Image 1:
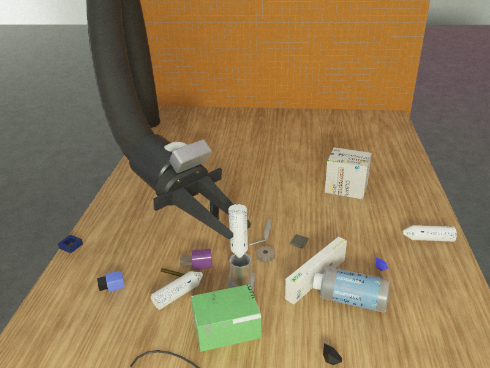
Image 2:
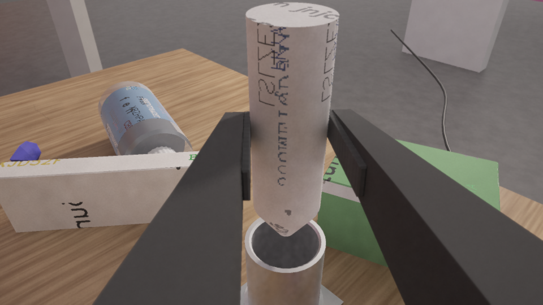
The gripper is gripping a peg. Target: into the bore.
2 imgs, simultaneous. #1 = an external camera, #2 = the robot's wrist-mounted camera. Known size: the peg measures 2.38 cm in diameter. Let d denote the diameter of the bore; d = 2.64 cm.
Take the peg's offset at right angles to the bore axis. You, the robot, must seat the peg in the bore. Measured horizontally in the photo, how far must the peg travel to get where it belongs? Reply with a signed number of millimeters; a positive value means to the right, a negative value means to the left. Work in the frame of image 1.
+0.7 mm
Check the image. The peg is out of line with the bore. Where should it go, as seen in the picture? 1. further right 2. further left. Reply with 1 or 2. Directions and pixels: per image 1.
1
